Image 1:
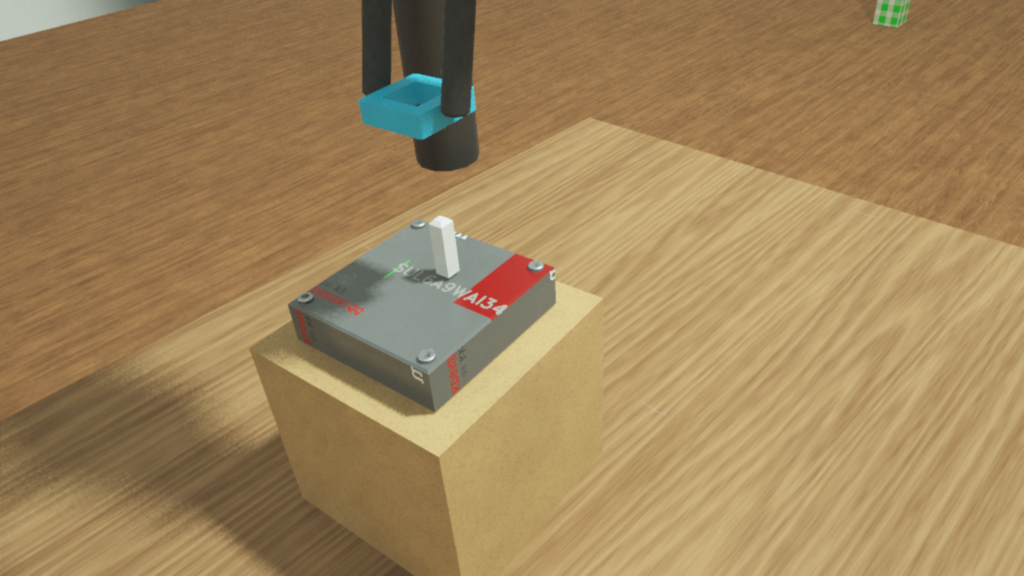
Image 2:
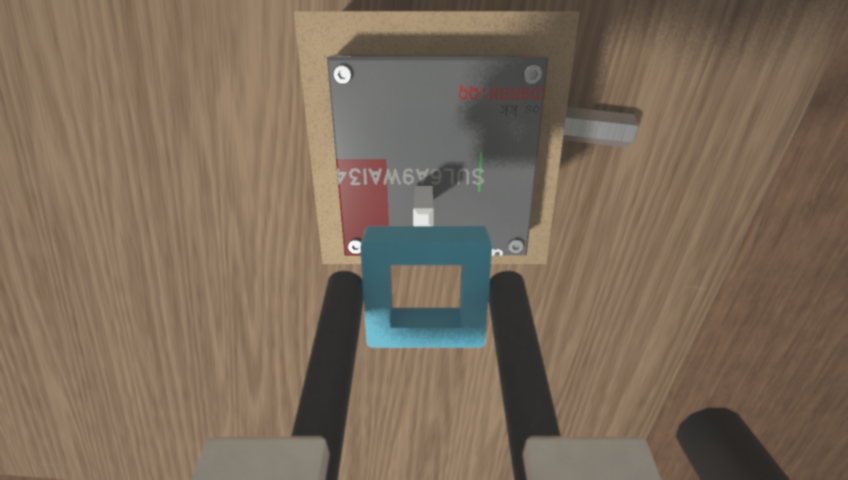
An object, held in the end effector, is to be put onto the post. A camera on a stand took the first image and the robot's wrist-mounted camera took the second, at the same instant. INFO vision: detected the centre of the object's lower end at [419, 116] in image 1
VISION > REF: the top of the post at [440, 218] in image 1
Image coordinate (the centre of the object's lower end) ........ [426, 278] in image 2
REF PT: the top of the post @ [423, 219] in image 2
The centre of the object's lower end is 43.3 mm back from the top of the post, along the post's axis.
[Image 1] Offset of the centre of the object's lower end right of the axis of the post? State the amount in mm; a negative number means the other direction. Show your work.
Leading end at [419, 116], post at [440, 218]
Gap along the axis ≈ 43.3 mm
Pushed straight on, it lands at [435, 220]
Its miss has a component of 5.3 px left
Scale that way ≈ 2.55 px/mm
Offset = 5.3 / 2.55 = 2.1 mm
Answer: -2.1
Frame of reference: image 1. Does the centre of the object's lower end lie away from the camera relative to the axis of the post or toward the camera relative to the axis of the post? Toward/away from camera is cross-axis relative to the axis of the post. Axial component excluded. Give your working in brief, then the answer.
Image 1: leading end at [419, 116], post at [440, 218]
Image 2: leading end at [426, 278], post at [423, 219]
Let g be the gap along the axis, d the offset away from image 1's camera, and s the offset to the right in image 1
s ≈ -2.1 mm
In image 1 it looks 37.1 mm out along the axis: 0.87 g + 0.5 d = 37.1
In image 2 it looks 0.8 mm across the axis (right is positive): 0.73 d - 0.69 s = 0.8
Solving: g = 43.2 mm, d = -0.9 mm
Answer: toward
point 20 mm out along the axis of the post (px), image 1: [433, 173]
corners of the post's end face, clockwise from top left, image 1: [433, 219], [439, 215], [446, 218], [440, 222]
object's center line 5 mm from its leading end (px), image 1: [417, 103]
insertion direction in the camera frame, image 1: [0.07, 0.81, 0.58]
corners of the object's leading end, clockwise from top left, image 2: [364, 225], [487, 225], [481, 326], [370, 326]
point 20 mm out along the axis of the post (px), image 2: [423, 245]
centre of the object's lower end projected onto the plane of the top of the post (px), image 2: [425, 213]
